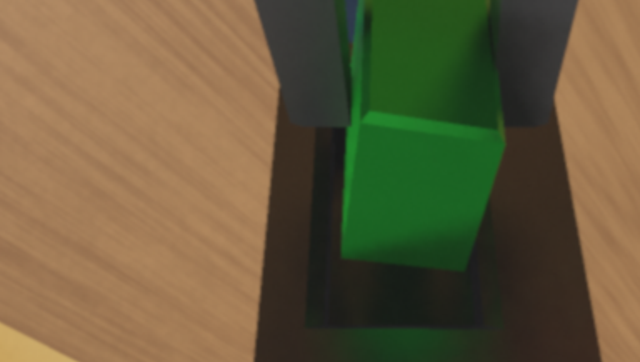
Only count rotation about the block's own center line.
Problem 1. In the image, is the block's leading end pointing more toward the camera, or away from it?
away
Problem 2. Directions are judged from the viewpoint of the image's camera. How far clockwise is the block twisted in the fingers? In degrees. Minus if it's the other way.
0
